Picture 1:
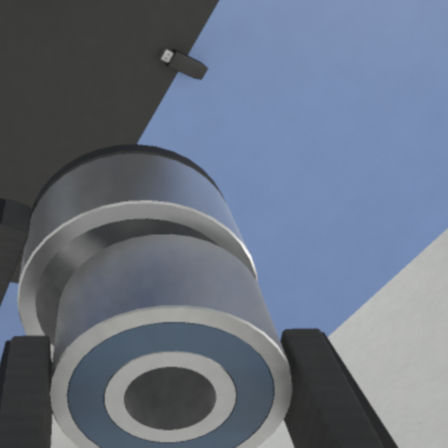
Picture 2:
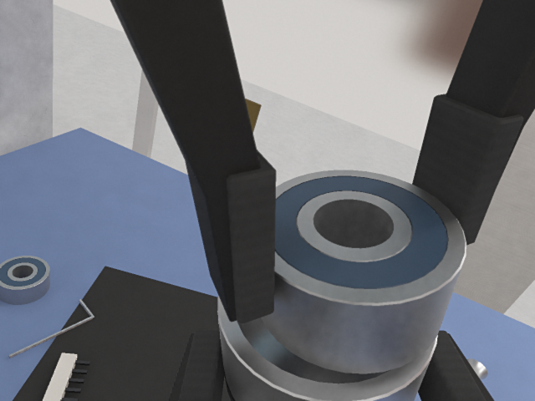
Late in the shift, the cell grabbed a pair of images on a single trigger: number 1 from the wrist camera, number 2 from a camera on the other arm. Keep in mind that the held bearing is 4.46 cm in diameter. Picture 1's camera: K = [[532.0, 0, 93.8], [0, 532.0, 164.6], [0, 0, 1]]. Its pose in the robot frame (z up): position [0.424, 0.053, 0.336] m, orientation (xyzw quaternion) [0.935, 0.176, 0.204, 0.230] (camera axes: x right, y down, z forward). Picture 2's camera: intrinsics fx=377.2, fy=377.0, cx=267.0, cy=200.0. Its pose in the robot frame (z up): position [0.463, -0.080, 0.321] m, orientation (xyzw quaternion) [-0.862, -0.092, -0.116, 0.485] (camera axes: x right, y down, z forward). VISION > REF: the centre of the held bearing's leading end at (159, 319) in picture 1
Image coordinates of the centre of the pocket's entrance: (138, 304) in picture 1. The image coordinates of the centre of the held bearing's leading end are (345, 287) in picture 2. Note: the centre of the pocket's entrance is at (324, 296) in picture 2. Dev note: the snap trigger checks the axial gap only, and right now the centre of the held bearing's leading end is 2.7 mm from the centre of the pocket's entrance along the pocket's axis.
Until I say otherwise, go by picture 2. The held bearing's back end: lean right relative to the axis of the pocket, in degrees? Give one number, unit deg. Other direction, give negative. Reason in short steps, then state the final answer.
Leading end at (345, 287)
20 mm back along its center line: (352, 224)
If it were straight, that would be at (355, 223)
The difference has a component of 3.2 px left
At about 4.75 px/mm, that's 3.2 / 4.75 = 0.7 mm
Its back end leans asin(0.7 / 20) = 2° that way, so its leading end points right
=> -2
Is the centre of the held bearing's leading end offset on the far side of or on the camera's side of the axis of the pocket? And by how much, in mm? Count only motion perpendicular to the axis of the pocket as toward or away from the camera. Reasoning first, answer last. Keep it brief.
Picture 2: leading end at (345, 287), pocket at (324, 296)
Picture 1: leading end at (159, 319), pocket at (138, 304)
Let g be the gap along the axis, d the offset away from picture 2's camera, and s the offset to the right in picture 2
s ≈ 4.7 mm
In picture 2 it looks 2.8 mm out along the axis: 0.68 g + 0.74 d - 0.03 s = 2.8
In picture 1 it looks 3.5 mm out along the axis: 0.67 g - 0.52 d + 0.52 s = 3.5
Solving: g = 2.7 mm, d = 1.5 mm
=> far side, 1.5 mm
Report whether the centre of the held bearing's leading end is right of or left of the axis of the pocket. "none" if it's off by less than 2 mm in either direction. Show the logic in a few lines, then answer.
Leading end at (345, 287), pocket at (324, 296)
Gap along the axis ≈ 2.7 mm
Pushed straight in, it lands at (344, 295)
Its miss has a component of 19.1 px right
Scale that way ≈ 4.09 px/mm
Offset = 19.1 / 4.09 = 4.7 mm
=> right
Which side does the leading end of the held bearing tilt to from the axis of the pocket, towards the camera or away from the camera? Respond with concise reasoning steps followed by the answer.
Leading end at (345, 287)
20 mm back along its center line: (352, 224)
If it were straight, that would be at (355, 223)
The difference has a component of 1.4 px towards the camera
At about 2.74 px/mm, that's 1.4 / 2.74 = 0.5 mm
Its back end leans asin(0.5 / 20) = 1° that way, so its leading end points away from the camera
=> away
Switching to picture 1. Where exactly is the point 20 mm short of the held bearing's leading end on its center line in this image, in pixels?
(169, 396)
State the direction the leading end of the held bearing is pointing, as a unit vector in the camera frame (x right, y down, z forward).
[0.02, -0.46, 0.89]
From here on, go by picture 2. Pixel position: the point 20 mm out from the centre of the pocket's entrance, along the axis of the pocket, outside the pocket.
(332, 233)
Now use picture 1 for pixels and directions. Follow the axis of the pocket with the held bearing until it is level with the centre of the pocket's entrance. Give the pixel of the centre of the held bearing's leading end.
(158, 310)
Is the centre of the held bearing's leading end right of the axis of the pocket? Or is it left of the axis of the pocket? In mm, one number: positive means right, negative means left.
4.3
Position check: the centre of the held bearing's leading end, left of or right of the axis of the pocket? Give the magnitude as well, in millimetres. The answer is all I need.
right, 4.3 mm
